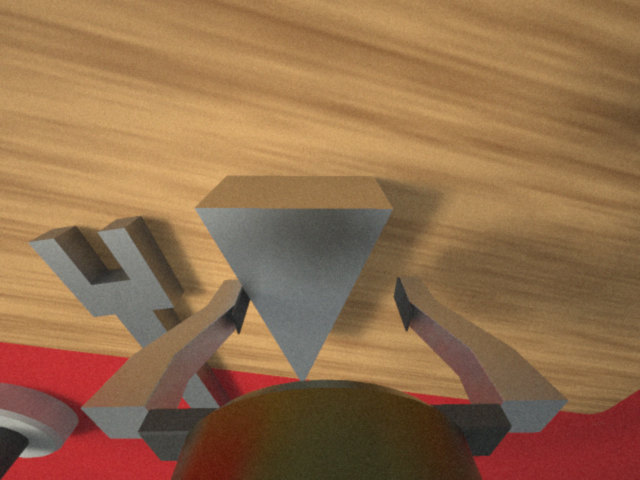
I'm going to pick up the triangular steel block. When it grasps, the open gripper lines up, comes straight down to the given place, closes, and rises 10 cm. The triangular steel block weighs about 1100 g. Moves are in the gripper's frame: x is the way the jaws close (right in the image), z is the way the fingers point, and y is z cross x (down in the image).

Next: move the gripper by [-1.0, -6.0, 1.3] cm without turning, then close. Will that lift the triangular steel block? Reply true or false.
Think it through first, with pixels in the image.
Open fingertips: [204, 149] and [380, 146]
Their height above the table: 1.7 cm
Way in: clear.
Between the pads: nothing. They close 0.9 cm to the side of it.
Answer: false
